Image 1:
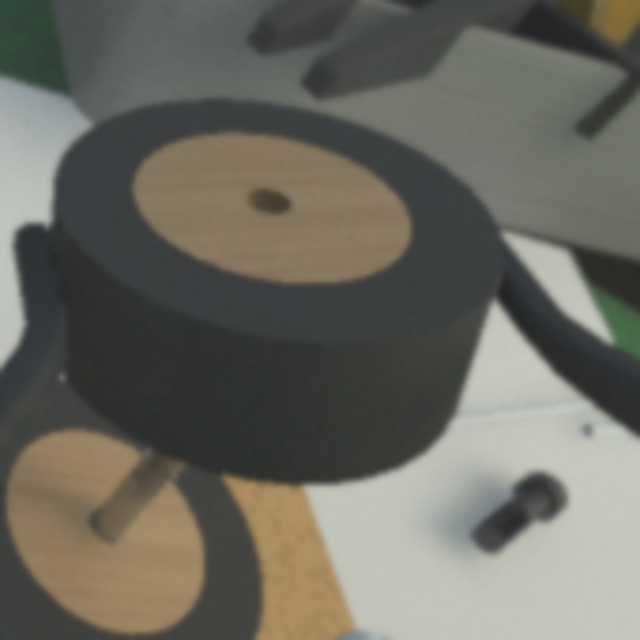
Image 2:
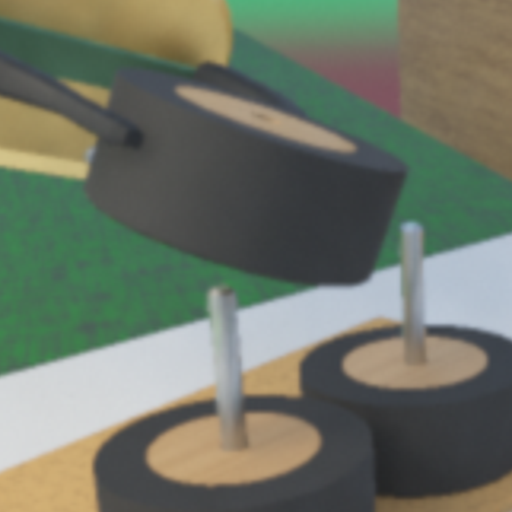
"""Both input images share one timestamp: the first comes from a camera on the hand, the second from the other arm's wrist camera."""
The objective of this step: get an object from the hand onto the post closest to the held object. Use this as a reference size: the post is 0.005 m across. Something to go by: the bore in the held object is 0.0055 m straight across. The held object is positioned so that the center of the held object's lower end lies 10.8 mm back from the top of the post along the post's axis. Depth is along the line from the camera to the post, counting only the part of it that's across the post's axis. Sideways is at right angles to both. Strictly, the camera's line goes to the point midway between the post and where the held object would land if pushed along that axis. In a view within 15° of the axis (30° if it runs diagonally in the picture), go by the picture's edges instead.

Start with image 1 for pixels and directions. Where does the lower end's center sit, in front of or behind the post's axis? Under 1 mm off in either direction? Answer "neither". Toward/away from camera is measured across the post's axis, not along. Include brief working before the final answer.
Image 1: lower end at [241, 336], post at [206, 411]
Image 2: lower end at [230, 233], post at [221, 287]
Let g be the gap along the axis, d the offset away from image 1's camera, and s the offset to the right in image 1
s ≈ -2.7 mm
In image 1 it looks 10.3 mm out along the axis: 0.73 g + 0.68 d + 0.01 s = 10.3
In image 2 it looks 9.3 mm out along the axis: 0.96 g - 0.28 d + 0.02 s = 9.3
Solving: g = 10.8 mm, d = 3.6 mm
Final answer: Behind
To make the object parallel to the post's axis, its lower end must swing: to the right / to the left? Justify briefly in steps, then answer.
Lower end at [241, 336]
20 mm back along its center line: [267, 208]
If it were straight, that would be at [326, 237]
The difference has a component of 64.1 px to the left
At about 8.8 px/mm, that's 64.1 / 8.8 = 7.3 mm
Its rear end leans asin(7.3 / 20) = 21° that way, so its lower end points to the right
Final answer: Left
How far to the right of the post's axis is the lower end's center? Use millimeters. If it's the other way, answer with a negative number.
-2.7
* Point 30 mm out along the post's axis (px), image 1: [331, 269]
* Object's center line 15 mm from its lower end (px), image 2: [256, 152]
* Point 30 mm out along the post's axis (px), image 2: [207, 121]
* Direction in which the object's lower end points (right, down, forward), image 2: [-0.34, 0.92, 0.19]
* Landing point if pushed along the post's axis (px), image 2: [235, 292]
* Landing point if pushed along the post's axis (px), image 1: [201, 384]
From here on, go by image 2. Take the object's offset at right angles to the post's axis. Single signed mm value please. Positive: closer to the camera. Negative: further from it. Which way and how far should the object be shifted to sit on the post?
-3.7
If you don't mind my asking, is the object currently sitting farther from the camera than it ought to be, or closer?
closer
